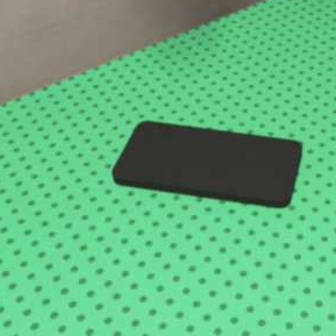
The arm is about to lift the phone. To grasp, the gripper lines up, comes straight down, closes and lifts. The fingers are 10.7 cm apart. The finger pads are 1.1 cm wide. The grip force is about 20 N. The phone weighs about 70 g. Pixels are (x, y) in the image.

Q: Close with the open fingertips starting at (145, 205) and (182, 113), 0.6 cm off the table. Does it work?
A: Yes
